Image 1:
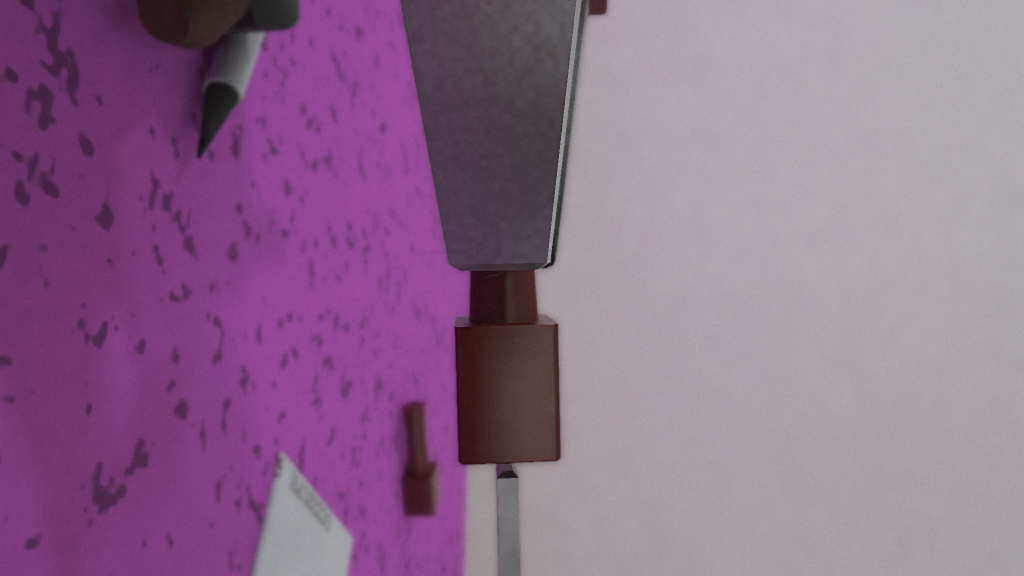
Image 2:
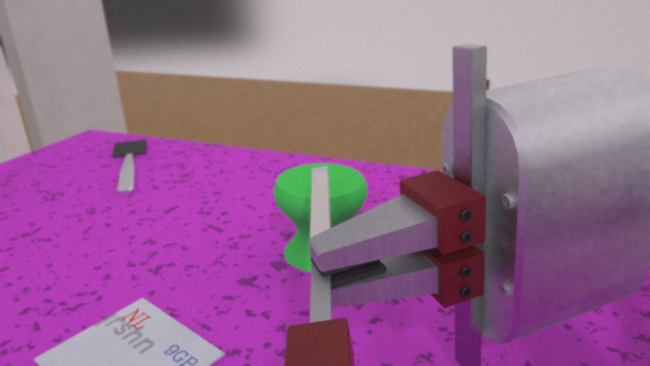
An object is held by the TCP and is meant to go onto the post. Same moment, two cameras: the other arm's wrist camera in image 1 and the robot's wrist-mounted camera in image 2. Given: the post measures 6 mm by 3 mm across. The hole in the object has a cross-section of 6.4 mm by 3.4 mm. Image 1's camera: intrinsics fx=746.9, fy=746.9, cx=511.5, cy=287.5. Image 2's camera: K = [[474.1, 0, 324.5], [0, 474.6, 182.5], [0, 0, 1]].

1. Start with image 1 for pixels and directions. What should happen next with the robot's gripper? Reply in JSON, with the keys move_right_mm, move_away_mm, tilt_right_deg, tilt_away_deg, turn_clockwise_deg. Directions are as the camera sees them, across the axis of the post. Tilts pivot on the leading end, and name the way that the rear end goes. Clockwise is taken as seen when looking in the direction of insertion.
{"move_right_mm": -0.1, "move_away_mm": -0.1, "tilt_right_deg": 0, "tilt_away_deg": 0, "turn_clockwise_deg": 0}
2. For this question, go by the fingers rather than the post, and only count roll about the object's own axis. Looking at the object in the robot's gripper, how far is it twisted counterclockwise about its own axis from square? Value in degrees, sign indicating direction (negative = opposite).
10
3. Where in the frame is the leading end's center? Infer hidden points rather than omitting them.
[506, 447]
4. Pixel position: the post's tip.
[506, 466]
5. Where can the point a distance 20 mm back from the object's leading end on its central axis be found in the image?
[503, 300]
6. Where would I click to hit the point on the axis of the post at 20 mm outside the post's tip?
[503, 319]
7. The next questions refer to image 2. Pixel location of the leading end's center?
[321, 340]
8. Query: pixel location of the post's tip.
[321, 333]
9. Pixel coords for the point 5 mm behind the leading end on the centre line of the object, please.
[321, 353]
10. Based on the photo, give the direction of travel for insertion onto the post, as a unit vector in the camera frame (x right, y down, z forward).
[-0.01, -0.40, 0.92]
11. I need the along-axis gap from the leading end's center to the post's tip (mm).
3 mm
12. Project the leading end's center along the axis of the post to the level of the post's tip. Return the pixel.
[320, 333]
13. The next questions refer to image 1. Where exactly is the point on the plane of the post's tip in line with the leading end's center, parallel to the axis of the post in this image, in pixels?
[507, 466]
